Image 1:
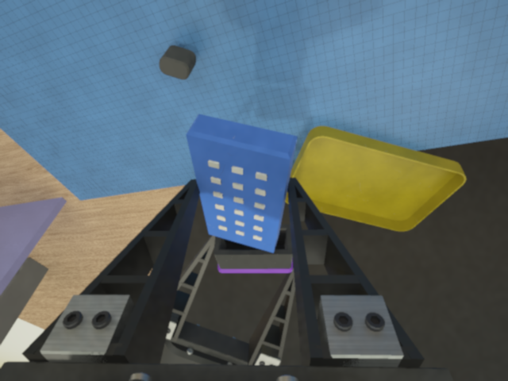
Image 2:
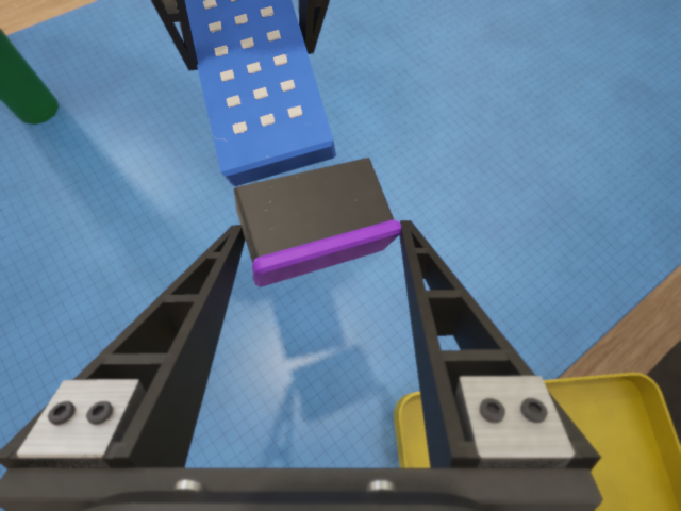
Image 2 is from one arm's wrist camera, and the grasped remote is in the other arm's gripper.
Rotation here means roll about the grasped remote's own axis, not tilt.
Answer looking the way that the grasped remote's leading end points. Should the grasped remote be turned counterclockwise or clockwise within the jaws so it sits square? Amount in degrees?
counterclockwise, 16°

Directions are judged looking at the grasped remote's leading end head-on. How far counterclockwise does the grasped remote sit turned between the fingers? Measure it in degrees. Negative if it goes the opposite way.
16

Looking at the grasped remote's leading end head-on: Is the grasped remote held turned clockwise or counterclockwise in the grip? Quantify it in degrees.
counterclockwise, 16°

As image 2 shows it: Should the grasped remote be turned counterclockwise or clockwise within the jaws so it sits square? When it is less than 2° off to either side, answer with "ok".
clockwise

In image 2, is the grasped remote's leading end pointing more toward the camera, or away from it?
toward
